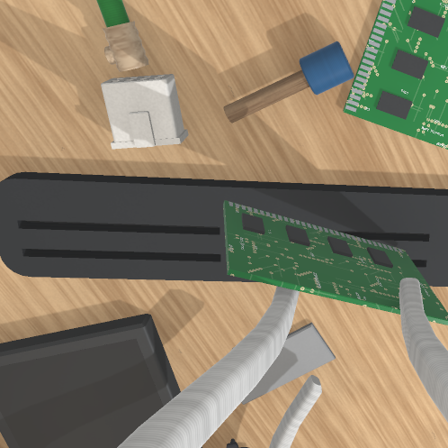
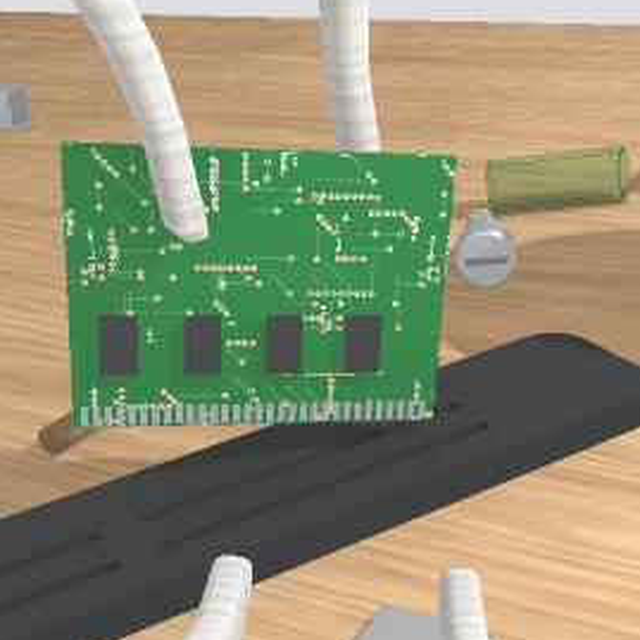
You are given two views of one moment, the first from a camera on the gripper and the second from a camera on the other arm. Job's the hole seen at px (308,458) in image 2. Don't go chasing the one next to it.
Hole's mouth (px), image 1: [337, 234]
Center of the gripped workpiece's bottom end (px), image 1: [318, 228]
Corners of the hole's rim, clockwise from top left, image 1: [241, 227], [429, 233], [428, 241], [241, 235]
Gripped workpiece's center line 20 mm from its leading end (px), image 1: [329, 253]
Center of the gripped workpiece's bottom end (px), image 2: [258, 422]
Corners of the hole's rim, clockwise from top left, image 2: [135, 516], [454, 401], [462, 406], [141, 524]
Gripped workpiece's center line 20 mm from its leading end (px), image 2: [261, 316]
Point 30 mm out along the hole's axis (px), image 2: [287, 306]
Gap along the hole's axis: 7.5 mm
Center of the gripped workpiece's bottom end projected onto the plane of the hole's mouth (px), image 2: [264, 458]
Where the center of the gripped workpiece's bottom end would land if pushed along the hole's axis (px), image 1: [319, 219]

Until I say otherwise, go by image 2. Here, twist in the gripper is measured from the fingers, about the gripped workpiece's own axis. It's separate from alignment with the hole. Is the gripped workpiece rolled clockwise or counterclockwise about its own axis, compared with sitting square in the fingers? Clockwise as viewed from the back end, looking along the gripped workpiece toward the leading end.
Clockwise

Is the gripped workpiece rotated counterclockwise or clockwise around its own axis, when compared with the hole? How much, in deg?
18° clockwise

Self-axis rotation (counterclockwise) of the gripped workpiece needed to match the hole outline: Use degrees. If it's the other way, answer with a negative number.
18

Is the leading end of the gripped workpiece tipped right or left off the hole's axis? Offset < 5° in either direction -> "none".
Left

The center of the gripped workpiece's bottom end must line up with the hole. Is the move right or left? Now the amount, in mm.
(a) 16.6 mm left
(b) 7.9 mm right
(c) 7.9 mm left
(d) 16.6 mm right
b

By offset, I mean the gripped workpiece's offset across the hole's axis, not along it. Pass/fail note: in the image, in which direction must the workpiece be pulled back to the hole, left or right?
Right

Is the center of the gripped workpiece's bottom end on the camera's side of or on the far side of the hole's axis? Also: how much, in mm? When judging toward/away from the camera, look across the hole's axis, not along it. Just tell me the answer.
2.5 mm to the far side

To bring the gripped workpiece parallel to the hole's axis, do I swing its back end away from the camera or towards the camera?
Towards
